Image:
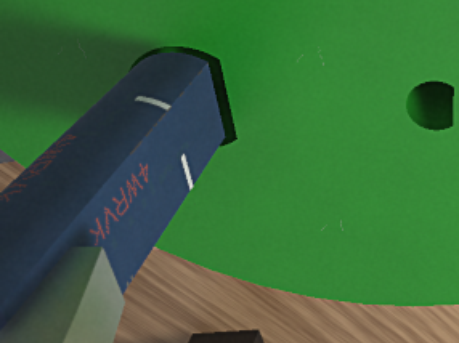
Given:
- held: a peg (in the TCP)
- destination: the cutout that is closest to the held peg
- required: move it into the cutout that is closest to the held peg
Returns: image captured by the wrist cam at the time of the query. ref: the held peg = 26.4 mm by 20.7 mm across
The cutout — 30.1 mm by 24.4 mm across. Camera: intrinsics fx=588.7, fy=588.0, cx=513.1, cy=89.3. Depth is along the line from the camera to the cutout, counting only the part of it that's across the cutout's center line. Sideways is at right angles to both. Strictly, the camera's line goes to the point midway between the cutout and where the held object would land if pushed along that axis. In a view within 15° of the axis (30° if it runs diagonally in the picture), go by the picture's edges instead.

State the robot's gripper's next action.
It's lined up and straight, so push it straight in.
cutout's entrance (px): x=190, y=99
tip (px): x=185, y=100
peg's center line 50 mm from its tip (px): x=60, y=251
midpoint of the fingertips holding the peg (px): x=22, y=268
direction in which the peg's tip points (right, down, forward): [-0.05, -0.51, 0.86]
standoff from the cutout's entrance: 2.1 mm
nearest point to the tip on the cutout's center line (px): x=186, y=104
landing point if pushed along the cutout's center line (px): x=189, y=95
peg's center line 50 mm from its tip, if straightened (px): x=58, y=251
